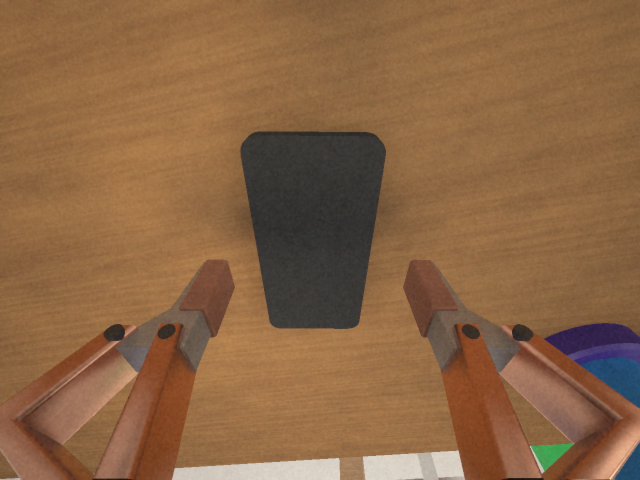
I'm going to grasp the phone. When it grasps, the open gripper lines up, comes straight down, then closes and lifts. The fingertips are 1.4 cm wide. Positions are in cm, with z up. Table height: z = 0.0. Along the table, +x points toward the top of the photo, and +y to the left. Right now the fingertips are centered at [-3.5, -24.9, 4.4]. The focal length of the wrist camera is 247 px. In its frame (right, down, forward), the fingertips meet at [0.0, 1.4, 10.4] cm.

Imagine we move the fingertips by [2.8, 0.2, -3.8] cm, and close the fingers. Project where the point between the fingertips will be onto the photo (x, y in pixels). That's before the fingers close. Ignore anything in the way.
[315, 176]

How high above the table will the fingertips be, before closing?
0.5 cm

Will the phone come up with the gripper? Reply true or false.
true
